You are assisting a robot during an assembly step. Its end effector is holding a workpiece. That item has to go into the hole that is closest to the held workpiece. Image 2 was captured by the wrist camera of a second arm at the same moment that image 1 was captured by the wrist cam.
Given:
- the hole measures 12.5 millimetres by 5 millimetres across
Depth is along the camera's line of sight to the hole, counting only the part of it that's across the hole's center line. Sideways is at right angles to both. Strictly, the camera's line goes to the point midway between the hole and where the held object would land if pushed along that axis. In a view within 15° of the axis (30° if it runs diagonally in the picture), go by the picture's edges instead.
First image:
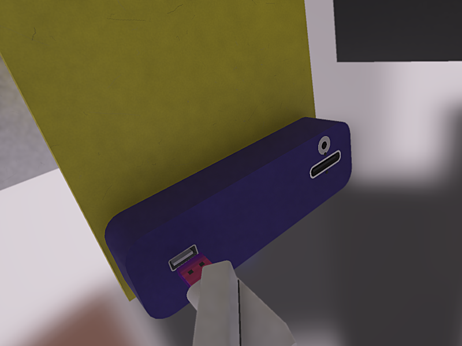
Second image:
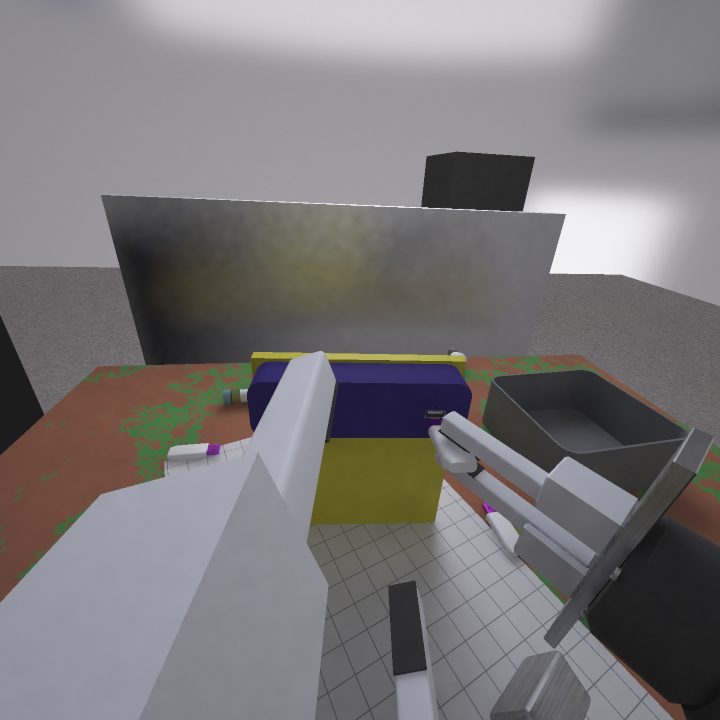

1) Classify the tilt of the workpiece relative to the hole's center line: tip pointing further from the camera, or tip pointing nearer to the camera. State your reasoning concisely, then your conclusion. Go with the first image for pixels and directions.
If it were straight, the workpiece would be seen about 43° from end-on
It's seen about 52° from end-on
Its rear end leans 52 - 43 = 9° further from the camera, so its tip points nearer to the camera
Answer: Nearer
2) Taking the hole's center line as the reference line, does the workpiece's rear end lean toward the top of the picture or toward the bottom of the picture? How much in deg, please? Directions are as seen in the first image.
Down, 3°
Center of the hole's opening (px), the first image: (183,257)
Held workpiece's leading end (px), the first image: (189,263)
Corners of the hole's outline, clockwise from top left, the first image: (169,261), (194,245), (197,254), (172,270)
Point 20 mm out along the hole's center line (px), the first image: (209,281)
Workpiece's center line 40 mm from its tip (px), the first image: (257,336)
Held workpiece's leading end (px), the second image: (437,421)
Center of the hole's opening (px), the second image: (435,414)
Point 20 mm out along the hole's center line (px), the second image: (442,434)
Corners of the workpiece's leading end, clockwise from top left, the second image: (428,418), (447,417), (446,424), (428,424)
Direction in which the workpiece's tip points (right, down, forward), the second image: [-0.07, -0.30, 0.95]
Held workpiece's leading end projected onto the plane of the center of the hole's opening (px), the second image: (435,415)
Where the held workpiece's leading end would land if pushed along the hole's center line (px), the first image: (182,256)
